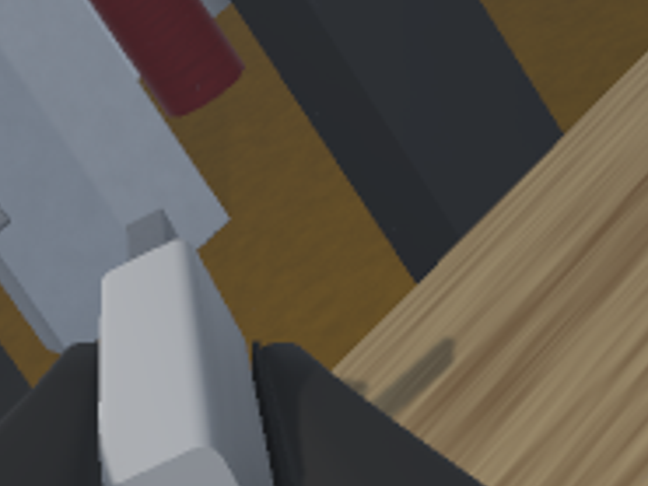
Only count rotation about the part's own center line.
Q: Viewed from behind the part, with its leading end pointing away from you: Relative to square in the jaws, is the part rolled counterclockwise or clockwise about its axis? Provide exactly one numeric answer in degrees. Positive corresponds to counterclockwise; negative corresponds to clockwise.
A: 28

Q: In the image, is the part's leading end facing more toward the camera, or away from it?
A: away

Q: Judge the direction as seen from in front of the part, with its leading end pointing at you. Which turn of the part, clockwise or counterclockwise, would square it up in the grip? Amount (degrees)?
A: counterclockwise, 28°

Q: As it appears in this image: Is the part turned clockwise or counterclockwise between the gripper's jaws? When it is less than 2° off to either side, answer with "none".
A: counterclockwise
